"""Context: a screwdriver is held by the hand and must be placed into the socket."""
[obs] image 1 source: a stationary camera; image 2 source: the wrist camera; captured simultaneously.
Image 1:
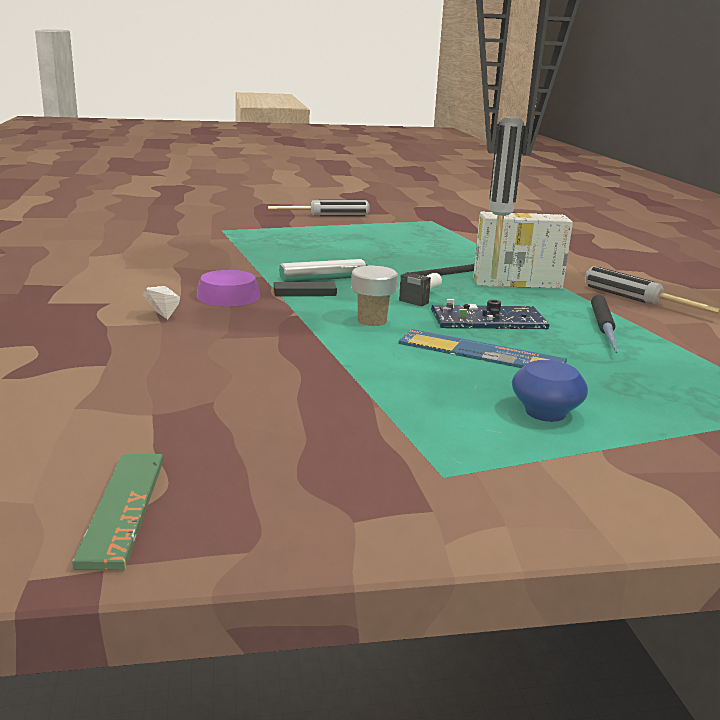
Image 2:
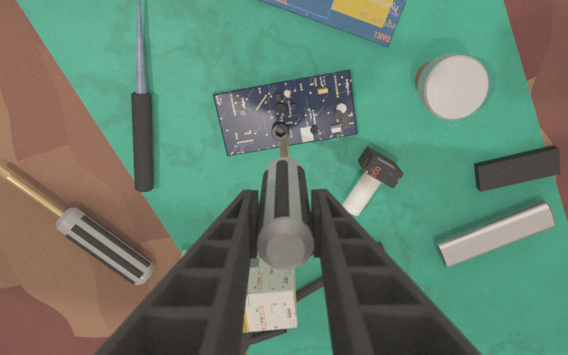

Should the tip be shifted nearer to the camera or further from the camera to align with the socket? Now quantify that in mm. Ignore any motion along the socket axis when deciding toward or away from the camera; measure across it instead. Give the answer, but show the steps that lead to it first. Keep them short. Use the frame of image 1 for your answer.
Image 1: tip at (493, 278), socket at (494, 301)
Image 2: tip at (284, 143), socket at (280, 132)
Let g be the gap along the axis, d the offset away from image 1's camera, and s the offset to the right in image 1
s ≈ -2.7 mm
In image 1 it looks 17.5 mm out along the axis: 0.95 g + 0.3 d = 17.5
In image 2 it looks 6.1 mm out along the axis: 0.25 g + 0.97 d - 0.08 s = 6.1
Solving: g = 18.0 mm, d = 1.4 mm
So: Nearer, 1.4 mm
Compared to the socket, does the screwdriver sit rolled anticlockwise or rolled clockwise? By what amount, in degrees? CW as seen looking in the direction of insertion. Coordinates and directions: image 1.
Can't tell exactly from this view: somewhere between 34° clockwise and 5° clockwise. I'd look again from closer, or from another side.
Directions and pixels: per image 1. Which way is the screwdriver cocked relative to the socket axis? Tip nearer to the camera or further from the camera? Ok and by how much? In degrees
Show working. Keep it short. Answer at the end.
If it were straight, the screwdriver would be seen about 74° from end-on
It's seen about 74° from end-on
Its tail end leans 74 - 74 = 0°
So: 0°
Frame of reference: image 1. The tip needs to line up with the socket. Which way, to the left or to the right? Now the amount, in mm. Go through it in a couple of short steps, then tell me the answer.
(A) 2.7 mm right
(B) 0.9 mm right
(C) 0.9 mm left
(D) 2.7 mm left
Tip at (493, 278), socket at (494, 301)
Gap along the axis ≈ 17.9 mm
Pushed straight in, it lands at (490, 300)
Its miss has a component of 3.5 px to the left
Scale that way ≈ 1.31 px/mm
Offset = 3.5 / 1.31 = 2.7 mm
So: A
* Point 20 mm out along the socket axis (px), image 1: (497, 276)
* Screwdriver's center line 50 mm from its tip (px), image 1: (501, 213)
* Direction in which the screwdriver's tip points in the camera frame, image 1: [-0.04, 0.92, 0.39]
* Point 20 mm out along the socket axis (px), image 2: (280, 141)
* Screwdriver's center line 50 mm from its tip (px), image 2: (284, 174)
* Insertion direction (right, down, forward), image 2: [0.00, -0.35, 0.94]
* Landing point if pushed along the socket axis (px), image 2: (284, 135)
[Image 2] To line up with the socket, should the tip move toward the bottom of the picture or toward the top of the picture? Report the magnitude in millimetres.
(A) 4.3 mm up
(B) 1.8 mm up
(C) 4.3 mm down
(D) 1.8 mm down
B
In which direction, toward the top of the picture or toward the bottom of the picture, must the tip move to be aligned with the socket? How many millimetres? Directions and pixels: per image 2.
Up, 1.8 mm
